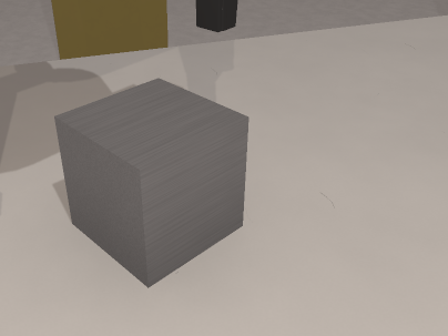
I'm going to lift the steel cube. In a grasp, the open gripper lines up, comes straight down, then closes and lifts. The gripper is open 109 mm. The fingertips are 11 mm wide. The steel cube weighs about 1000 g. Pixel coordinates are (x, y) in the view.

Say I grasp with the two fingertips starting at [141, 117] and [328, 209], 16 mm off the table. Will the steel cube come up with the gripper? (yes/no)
no
